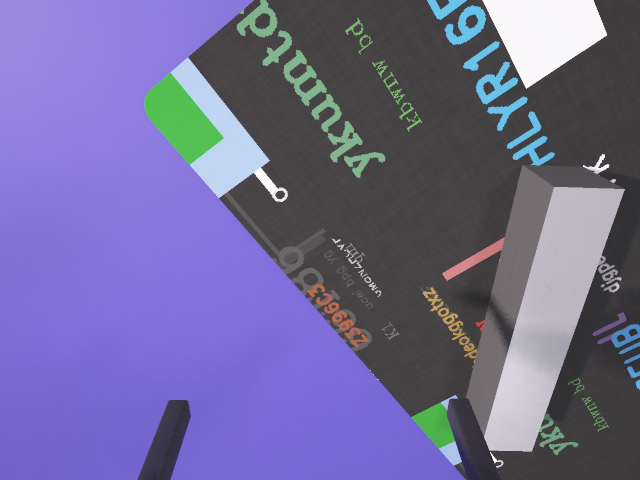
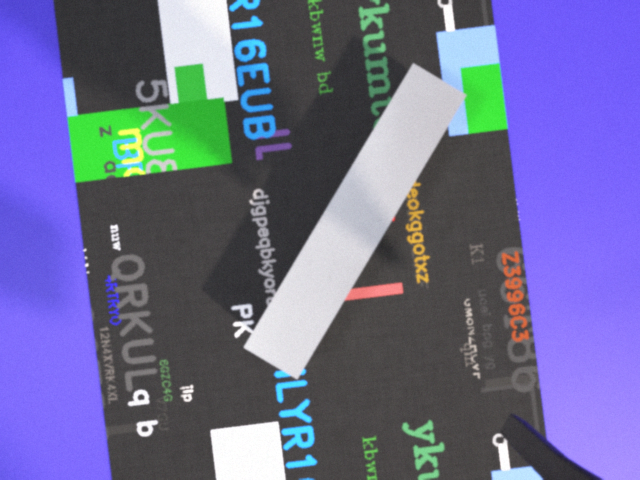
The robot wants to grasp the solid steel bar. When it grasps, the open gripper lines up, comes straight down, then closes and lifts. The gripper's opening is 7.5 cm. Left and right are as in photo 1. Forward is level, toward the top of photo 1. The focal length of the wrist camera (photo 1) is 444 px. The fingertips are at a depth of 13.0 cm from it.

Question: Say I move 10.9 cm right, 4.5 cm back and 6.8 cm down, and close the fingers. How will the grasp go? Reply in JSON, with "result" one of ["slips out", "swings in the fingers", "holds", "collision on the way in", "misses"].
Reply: {"result": "misses"}

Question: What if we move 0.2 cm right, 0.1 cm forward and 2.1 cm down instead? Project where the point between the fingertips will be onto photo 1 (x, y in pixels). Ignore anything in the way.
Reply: [323, 355]

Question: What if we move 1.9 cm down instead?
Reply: [318, 363]

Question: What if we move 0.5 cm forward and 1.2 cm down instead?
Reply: [318, 366]

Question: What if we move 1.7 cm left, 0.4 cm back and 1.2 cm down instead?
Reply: [266, 387]

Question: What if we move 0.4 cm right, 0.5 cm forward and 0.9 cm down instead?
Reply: [331, 372]
